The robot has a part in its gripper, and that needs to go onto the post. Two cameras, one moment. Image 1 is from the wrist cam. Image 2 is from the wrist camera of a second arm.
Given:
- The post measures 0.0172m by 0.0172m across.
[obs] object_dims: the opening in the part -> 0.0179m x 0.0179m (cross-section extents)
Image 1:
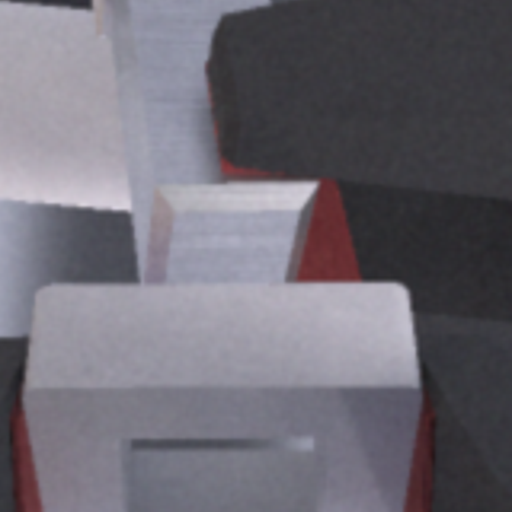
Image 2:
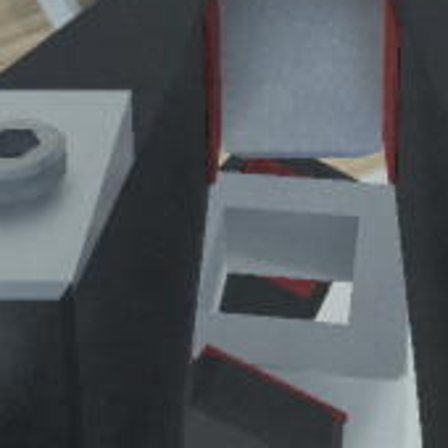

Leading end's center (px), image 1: (222, 395)
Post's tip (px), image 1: (230, 254)
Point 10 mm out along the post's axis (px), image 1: (243, 326)
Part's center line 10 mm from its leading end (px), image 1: (222, 485)
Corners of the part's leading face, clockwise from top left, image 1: (33, 283), (409, 280), (379, 488), (66, 490)
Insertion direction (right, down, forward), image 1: [-0.12, -0.70, 0.70]
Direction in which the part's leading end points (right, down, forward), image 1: [0.00, -0.71, 0.71]
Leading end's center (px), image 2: (281, 260)
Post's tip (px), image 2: (302, 127)
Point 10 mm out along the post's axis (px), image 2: (302, 203)
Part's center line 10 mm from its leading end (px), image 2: (283, 322)
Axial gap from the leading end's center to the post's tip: 20.5 mm
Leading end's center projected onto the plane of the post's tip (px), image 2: (280, 110)
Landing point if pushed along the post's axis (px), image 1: (196, 238)
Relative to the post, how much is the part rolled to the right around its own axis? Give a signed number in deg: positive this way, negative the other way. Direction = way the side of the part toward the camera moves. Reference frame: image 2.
-7
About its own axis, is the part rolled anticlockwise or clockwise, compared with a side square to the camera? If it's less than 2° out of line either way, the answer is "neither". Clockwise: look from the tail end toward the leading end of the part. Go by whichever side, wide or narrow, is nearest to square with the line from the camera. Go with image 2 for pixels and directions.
Anticlockwise
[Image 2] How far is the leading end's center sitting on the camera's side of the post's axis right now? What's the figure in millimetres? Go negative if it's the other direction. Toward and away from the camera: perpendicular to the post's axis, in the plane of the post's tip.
-4.0
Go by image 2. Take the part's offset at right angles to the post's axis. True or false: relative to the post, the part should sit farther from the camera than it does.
False
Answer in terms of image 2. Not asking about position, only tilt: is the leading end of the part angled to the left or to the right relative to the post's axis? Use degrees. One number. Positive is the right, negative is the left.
-1
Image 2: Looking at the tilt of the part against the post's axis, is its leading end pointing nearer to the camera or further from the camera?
Nearer
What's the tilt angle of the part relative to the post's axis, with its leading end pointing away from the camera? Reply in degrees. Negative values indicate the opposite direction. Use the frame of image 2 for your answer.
-7
